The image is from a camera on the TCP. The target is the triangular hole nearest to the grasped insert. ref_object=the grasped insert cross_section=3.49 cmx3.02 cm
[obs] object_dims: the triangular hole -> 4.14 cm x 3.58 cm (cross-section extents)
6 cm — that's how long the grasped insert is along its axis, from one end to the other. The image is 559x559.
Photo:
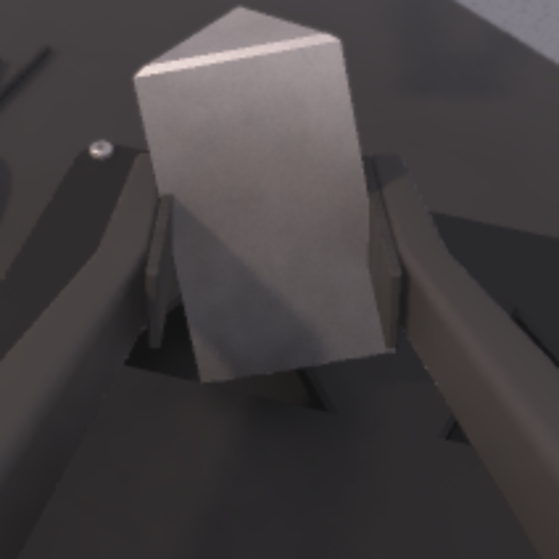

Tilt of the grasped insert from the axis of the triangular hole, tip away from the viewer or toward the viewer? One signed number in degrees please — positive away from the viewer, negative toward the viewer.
-3
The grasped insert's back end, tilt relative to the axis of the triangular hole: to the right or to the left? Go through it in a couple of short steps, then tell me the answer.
Tip at (296, 333)
50 mm back along its center line: (247, 86)
If it were straight, that would be at (348, 98)
The difference has a component of 101.7 px to the left
At about 5.69 px/mm, that's 101.7 / 5.69 = 17.9 mm
Its back end leans asin(17.9 / 50) = 21° that way, so its tip points to the right
Answer: left
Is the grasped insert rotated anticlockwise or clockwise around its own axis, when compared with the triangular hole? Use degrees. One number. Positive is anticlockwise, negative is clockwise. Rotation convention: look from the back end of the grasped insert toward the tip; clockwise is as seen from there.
6
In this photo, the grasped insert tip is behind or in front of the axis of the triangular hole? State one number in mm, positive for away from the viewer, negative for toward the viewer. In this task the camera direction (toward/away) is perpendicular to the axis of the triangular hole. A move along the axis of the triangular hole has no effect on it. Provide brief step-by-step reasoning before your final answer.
Tip at (296, 333), triangular hole at (226, 332)
Gap along the axis ≈ 5.8 mm
Pushed straight in, it lands at (291, 358)
Its miss has a component of 8.7 px toward the viewer
Scale that way ≈ 4.02 px/mm
Offset = 8.7 / 4.02 = 2.2 mm
Answer: -2.2
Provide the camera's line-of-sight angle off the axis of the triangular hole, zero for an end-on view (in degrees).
47
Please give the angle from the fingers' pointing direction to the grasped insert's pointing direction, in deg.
93
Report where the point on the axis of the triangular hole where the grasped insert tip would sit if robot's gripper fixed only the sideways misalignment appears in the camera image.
(231, 307)
